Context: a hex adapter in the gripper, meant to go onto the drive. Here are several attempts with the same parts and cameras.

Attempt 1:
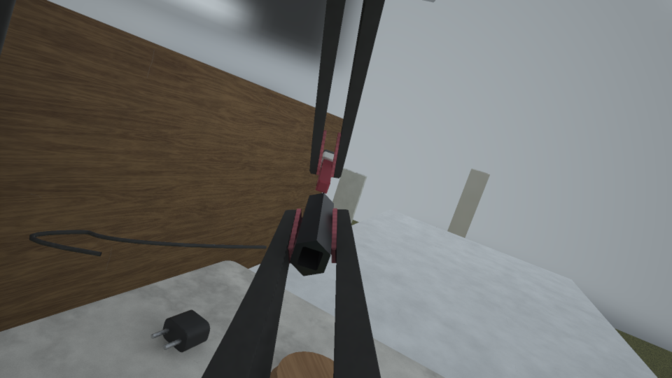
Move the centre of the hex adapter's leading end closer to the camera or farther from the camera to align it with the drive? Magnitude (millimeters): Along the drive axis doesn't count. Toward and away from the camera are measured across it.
0.1 mm closer
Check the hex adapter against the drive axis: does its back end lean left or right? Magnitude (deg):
0°
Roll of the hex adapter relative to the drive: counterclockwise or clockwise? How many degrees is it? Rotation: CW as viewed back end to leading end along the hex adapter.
0°

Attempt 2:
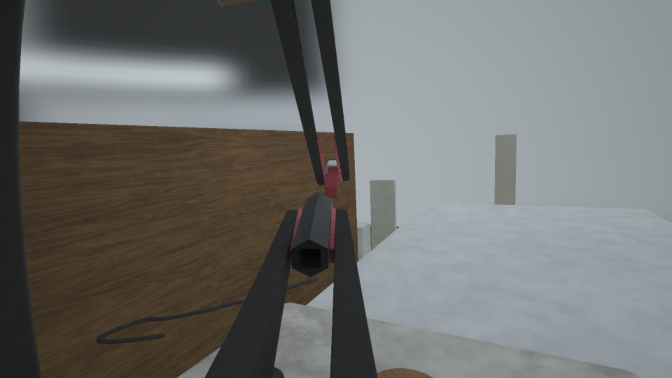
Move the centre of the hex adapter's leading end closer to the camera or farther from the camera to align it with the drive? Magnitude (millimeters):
2.0 mm closer
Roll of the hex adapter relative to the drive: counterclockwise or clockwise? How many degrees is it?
0°

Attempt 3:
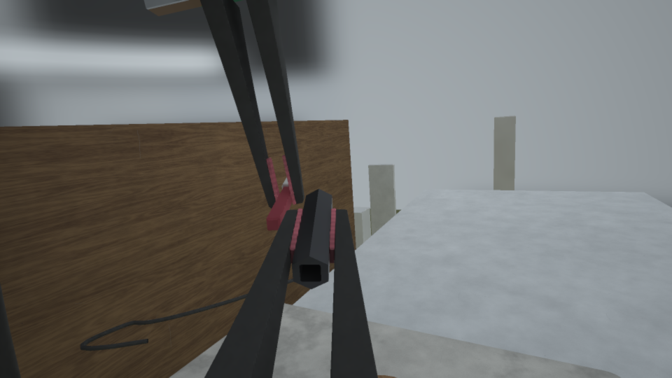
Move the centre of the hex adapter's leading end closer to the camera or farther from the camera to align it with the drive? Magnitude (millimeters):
18.2 mm farther
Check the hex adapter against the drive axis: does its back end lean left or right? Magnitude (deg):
3° right
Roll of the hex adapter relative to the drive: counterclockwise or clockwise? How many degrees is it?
1° clockwise

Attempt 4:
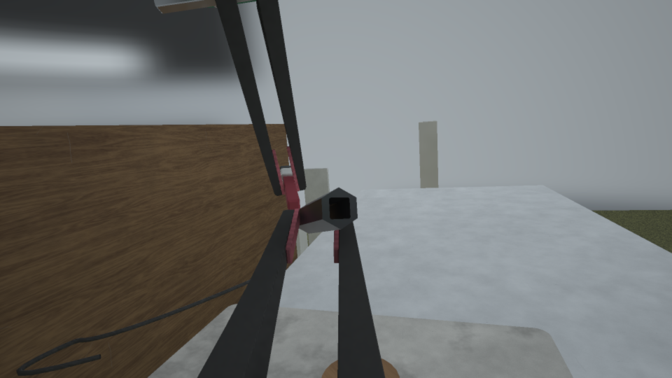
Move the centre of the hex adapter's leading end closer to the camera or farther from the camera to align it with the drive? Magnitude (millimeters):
1.5 mm farther
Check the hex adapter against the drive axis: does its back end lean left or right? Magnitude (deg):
11° right
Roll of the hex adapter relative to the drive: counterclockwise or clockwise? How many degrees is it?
4° clockwise

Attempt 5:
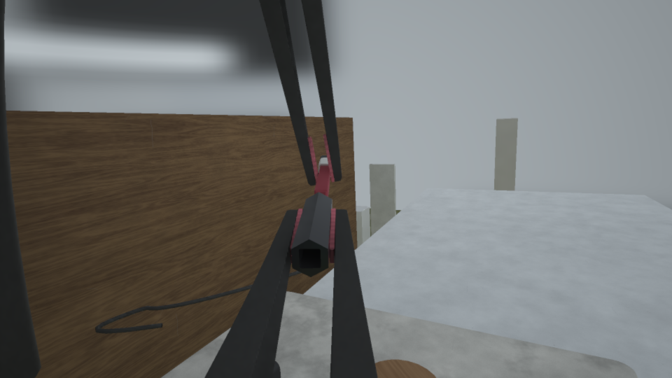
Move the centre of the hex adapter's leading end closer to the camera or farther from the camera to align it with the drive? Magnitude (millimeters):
0.0 mm
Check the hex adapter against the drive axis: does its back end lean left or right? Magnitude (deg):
0°
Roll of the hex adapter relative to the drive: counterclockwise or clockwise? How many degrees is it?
0°

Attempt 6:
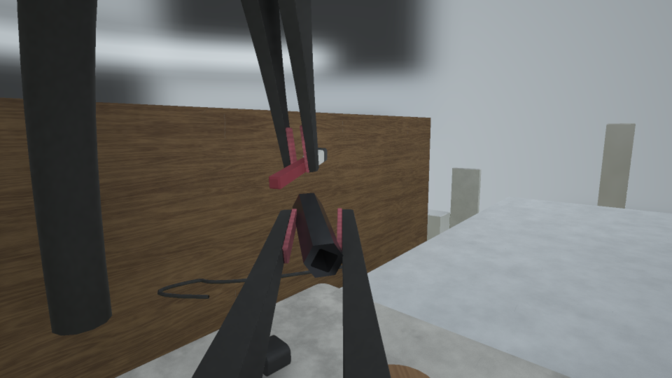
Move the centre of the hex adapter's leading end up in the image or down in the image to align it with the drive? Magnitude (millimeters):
3.7 mm up
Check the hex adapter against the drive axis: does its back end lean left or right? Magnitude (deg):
26° right
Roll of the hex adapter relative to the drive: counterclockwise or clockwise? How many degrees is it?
29° clockwise
